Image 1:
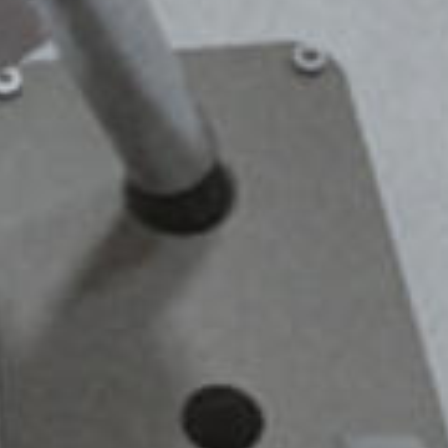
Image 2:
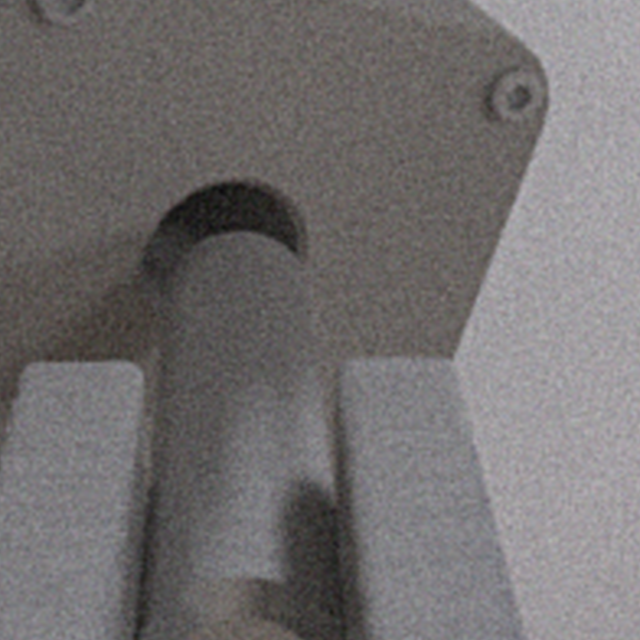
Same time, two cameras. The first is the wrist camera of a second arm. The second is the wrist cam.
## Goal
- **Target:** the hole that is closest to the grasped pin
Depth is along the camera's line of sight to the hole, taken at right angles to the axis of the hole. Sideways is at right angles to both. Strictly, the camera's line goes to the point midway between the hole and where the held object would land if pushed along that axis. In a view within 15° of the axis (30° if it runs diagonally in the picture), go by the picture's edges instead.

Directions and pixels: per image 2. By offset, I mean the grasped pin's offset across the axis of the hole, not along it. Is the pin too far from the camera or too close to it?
Too close to the camera, by 1 mm.

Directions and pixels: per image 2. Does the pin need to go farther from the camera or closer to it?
Farther from the camera, by 1 mm.

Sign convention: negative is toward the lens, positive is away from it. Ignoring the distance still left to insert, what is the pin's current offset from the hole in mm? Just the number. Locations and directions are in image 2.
-1

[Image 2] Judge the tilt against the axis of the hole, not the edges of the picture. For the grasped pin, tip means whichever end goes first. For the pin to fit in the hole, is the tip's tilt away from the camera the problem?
Yes

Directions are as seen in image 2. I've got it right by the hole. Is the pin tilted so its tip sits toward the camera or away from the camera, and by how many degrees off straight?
Tip away from the camera, 18°

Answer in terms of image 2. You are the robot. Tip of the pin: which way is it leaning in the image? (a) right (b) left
a

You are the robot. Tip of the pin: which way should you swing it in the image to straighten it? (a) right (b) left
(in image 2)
b

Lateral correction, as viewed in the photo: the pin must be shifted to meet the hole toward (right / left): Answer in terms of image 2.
Right

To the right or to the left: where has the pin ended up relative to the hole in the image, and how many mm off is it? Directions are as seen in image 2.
To the left, 1 mm

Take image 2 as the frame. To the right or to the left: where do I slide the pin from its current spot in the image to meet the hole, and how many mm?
To the right, 1 mm
